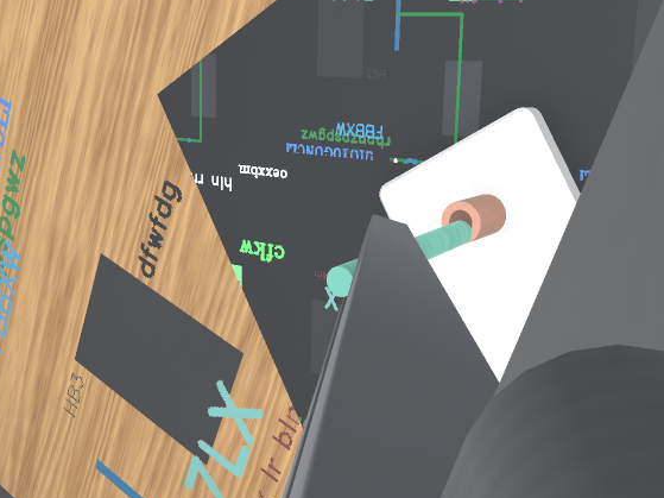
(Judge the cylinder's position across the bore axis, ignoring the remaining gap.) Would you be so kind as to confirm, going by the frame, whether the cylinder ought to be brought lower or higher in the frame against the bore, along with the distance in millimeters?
Higher, 2 mm

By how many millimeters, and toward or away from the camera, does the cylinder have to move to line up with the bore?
6 mm away from the camera.

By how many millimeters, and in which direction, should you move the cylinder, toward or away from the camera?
6 mm away from the camera

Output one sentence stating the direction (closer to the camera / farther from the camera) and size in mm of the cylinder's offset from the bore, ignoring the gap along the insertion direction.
The cylinder is 6 mm closer to the camera.
